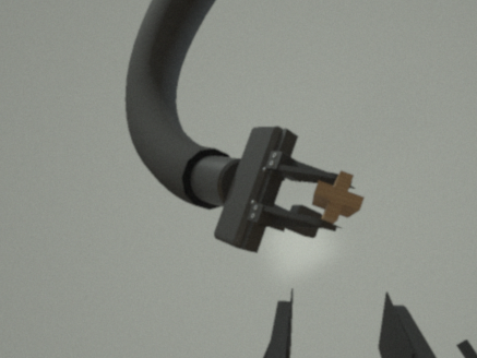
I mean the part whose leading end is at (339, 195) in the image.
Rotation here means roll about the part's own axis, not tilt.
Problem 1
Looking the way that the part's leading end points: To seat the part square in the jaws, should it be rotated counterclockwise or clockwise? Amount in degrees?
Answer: 1 deg clockwise

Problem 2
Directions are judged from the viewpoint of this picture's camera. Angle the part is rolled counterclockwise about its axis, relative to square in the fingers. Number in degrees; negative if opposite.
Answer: -1
